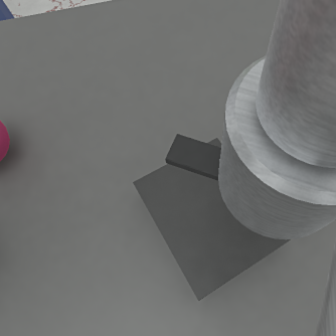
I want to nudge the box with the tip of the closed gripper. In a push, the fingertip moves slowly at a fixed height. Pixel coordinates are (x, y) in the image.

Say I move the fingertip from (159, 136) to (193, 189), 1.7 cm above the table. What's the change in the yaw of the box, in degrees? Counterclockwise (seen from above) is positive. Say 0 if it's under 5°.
0
